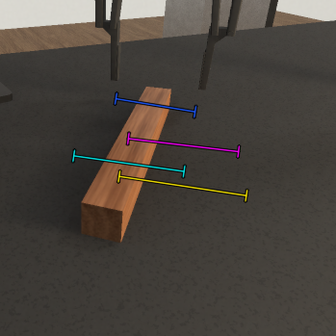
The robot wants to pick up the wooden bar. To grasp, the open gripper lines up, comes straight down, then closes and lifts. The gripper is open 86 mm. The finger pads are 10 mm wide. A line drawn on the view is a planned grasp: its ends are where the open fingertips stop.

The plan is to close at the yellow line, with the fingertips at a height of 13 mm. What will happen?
A finger hits the wooden bar on the way in.
